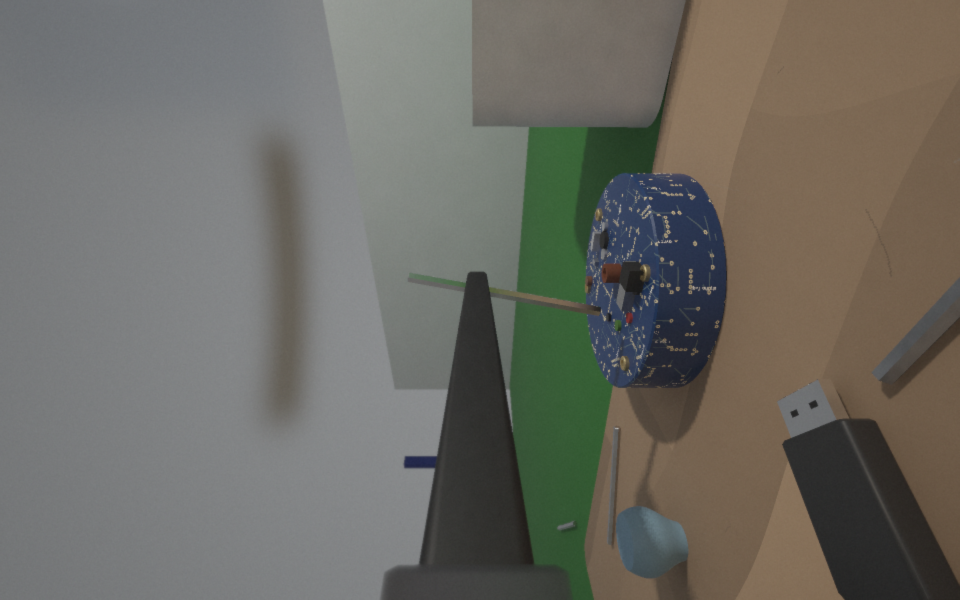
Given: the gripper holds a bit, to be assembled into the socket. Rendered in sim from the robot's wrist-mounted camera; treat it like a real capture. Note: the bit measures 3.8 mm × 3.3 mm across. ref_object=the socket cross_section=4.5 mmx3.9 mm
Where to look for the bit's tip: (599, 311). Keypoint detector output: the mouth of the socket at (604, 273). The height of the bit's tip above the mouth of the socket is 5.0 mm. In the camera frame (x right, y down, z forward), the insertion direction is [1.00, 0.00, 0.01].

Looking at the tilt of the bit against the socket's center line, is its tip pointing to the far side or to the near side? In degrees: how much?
Far side, 5 degrees
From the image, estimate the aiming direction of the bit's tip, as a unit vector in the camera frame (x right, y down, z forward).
[0.98, 0.17, 0.09]
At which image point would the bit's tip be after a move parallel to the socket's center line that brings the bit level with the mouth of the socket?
(613, 311)
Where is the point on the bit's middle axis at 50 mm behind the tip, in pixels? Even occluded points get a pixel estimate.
(464, 287)
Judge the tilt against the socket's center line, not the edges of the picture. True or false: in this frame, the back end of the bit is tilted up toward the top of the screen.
True
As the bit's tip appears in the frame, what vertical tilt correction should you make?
Tip tilted up
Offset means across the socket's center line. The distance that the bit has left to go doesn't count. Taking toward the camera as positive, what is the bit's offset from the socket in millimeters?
10.8 mm
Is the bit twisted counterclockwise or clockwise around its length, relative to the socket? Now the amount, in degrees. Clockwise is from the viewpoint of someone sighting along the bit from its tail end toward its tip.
Can't tell exactly from this view: probably between 44 degrees clockwise and 1 degree counterclockwise. A closer look or another angle would help.
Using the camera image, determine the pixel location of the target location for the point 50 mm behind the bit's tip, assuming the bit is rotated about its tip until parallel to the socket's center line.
(461, 311)
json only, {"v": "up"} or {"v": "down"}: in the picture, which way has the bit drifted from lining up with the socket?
{"v": "down"}
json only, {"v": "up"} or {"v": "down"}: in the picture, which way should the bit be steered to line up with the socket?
{"v": "up"}
